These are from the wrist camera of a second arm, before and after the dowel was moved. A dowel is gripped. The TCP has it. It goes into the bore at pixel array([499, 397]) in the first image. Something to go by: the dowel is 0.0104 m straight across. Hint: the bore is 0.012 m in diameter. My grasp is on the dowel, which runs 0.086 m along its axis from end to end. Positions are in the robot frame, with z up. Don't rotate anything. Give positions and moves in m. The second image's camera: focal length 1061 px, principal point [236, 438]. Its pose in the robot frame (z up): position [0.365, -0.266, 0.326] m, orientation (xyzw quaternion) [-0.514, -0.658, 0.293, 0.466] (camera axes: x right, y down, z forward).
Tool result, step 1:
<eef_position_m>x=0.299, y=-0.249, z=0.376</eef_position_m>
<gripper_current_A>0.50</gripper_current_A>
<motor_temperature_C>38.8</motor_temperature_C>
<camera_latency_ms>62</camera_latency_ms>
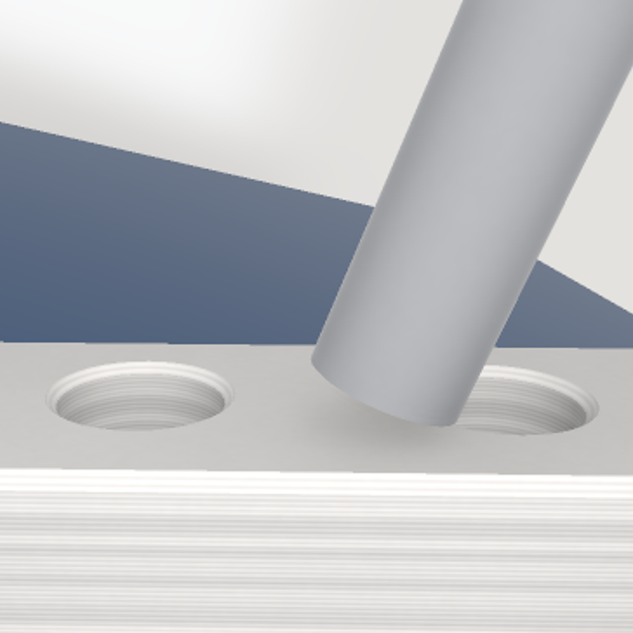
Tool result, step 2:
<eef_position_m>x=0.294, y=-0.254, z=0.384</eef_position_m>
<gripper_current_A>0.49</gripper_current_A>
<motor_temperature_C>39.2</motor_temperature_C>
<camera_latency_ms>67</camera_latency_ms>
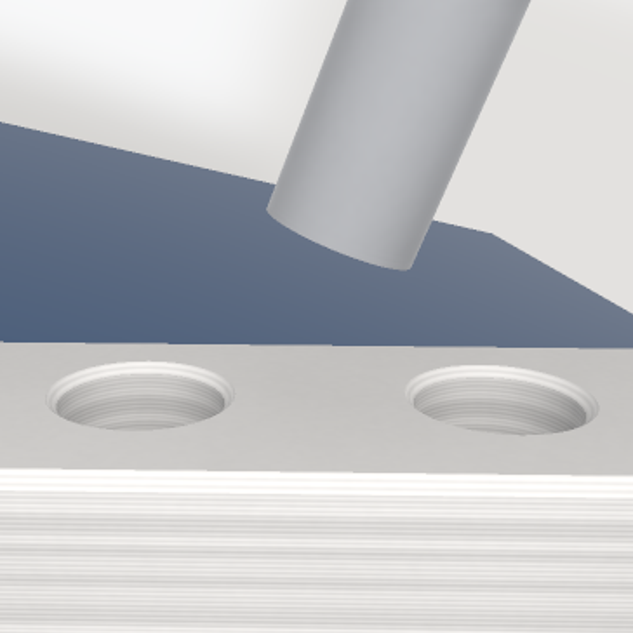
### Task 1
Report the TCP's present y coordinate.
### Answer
-0.254
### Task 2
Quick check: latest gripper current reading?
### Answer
0.49 A
